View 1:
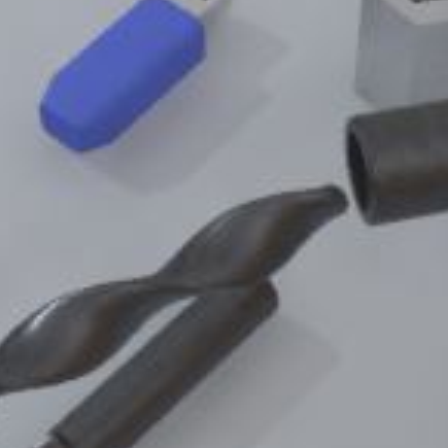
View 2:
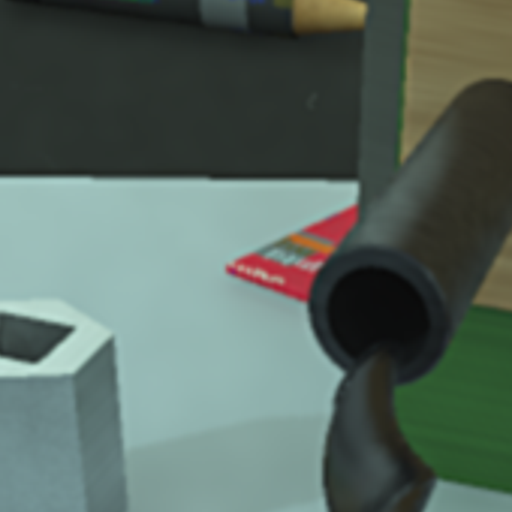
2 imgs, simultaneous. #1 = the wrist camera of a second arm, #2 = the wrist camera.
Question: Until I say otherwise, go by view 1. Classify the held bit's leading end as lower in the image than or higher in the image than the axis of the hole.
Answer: Lower
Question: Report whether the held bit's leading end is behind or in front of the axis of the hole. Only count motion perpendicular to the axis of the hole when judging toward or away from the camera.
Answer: Behind
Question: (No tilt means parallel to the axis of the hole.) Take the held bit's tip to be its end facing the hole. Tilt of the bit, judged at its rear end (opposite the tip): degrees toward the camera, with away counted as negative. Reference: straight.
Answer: 11°
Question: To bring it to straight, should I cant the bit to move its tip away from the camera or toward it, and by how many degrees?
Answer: Tip toward the camera, 11°
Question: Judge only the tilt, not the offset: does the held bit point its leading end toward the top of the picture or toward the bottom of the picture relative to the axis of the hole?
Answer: Up
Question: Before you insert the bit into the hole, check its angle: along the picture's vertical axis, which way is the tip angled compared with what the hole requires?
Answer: Up
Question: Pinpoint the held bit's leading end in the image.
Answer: (333, 200)
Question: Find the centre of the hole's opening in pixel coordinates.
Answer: (358, 172)
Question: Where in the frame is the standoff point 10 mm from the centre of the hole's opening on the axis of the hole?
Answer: (289, 184)
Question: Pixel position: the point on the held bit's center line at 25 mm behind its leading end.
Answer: (182, 279)
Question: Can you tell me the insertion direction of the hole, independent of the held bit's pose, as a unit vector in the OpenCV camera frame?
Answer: [0.97, -0.18, 0.15]
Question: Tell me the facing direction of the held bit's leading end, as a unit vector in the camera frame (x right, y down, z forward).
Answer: [0.84, -0.44, 0.32]
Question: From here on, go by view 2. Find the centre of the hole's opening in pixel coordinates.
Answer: (377, 319)
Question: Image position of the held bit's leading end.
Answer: (367, 380)
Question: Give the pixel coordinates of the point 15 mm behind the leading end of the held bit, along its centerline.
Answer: (377, 453)
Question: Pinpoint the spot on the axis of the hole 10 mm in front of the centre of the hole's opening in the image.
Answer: (351, 359)
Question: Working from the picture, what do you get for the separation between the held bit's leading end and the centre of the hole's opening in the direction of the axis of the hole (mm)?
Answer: 3.5 mm
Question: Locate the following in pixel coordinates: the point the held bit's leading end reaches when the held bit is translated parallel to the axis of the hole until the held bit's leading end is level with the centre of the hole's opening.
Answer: (376, 366)
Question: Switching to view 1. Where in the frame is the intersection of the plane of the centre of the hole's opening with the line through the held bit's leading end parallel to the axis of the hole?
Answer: (356, 195)
